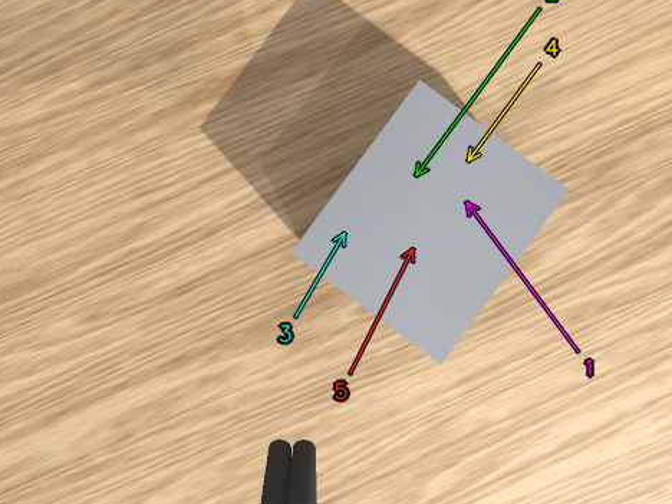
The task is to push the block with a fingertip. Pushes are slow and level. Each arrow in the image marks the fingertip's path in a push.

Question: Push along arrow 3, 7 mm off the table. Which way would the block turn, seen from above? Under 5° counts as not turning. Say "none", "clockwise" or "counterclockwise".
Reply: clockwise
